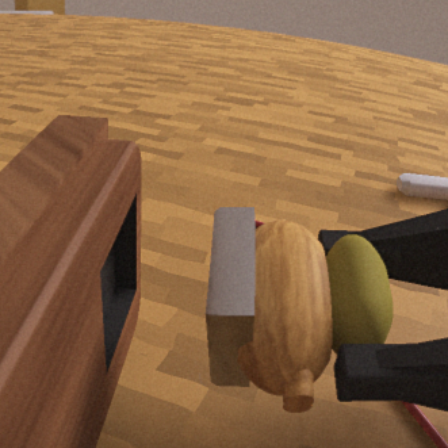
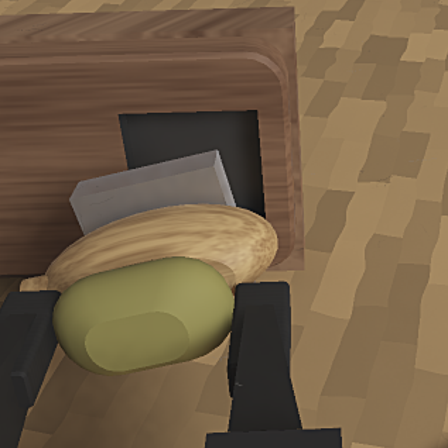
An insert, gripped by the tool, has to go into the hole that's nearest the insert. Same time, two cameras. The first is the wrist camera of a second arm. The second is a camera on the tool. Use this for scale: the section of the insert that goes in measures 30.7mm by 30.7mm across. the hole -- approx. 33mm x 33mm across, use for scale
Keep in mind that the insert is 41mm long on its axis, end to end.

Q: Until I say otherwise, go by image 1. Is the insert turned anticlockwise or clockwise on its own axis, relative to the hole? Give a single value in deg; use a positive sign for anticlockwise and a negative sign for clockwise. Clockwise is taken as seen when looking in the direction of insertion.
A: 12
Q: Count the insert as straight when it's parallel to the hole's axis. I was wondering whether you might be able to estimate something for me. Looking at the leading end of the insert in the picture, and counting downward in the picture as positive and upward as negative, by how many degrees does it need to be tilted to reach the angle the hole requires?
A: -6°
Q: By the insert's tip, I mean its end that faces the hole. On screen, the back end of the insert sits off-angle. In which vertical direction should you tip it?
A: Down
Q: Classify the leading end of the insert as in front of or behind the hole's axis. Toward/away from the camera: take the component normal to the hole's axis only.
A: In front
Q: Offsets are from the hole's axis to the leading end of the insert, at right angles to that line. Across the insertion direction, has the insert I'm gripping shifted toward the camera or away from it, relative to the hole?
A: It has shifted toward the camera.
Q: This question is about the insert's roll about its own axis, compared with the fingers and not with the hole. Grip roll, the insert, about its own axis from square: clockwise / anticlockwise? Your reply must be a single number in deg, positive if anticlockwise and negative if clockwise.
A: 12
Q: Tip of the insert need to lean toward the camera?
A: Yes
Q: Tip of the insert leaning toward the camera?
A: No
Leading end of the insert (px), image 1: (213, 298)
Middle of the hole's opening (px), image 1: (121, 282)
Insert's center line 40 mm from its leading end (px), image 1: (379, 297)
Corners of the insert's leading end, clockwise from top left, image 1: (214, 211), (218, 288), (210, 381), (205, 313)
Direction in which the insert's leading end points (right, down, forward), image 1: [-0.97, 0.01, 0.25]
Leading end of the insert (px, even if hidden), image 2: (171, 223)
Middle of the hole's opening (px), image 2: (195, 170)
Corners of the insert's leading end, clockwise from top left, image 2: (85, 180), (215, 150), (252, 263), (130, 290)
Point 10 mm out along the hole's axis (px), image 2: (189, 193)
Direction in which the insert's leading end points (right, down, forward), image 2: [-0.02, -0.41, 0.91]
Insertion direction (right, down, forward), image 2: [0.00, -0.52, 0.85]
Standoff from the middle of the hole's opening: 22.9 mm
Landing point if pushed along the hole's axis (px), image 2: (185, 167)
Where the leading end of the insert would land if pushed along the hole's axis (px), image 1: (119, 285)
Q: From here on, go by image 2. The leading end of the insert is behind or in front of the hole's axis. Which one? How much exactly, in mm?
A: In front, 0.2 mm
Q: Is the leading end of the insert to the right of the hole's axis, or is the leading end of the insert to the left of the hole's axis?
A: Left
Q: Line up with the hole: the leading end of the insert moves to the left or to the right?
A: Right
